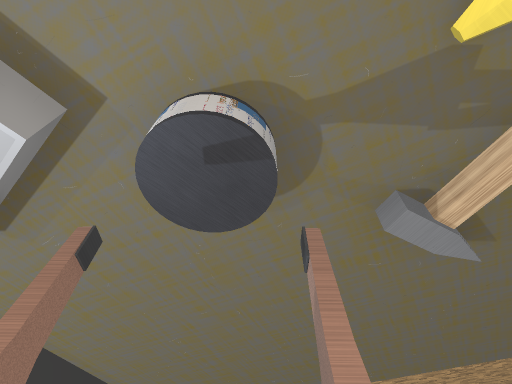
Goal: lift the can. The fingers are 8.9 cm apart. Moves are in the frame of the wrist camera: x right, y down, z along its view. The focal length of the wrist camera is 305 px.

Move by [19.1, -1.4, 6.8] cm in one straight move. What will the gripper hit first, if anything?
Nothing

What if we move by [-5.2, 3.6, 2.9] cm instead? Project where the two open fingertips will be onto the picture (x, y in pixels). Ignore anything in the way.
[29, 293] and [194, 294]

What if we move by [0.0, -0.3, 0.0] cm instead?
[99, 226] and [301, 227]

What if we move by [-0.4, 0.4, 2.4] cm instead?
[116, 235] and [286, 236]

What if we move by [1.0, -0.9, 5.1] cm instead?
[158, 207] and [305, 208]

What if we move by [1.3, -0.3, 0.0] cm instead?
[129, 225] and [331, 227]
